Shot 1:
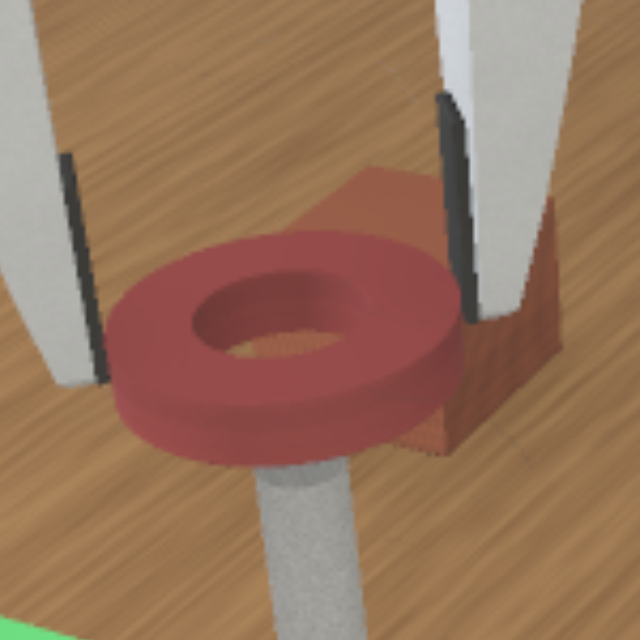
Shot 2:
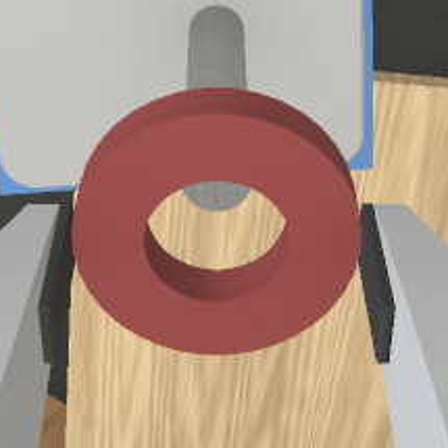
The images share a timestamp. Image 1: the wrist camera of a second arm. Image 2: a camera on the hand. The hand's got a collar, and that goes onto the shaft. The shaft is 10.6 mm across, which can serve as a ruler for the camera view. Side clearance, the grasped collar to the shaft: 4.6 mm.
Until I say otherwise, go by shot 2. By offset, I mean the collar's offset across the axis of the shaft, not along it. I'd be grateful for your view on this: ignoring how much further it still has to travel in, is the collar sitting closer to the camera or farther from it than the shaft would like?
closer
